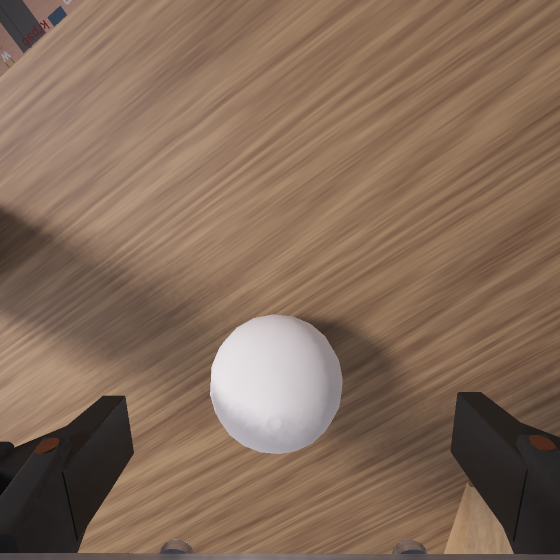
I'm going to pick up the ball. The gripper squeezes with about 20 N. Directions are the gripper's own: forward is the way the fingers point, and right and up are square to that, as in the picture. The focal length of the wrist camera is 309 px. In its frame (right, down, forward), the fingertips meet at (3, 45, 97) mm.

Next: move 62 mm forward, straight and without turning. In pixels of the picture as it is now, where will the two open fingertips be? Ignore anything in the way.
(189, 342) and (388, 339)

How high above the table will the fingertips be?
4 mm

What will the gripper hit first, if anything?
The ball

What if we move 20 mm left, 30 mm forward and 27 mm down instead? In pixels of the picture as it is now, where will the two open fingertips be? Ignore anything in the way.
(126, 432) and (361, 431)

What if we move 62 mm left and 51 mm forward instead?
(54, 354) and (264, 351)

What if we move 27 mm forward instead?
(163, 379) and (417, 376)

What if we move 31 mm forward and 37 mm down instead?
(175, 449) and (406, 448)
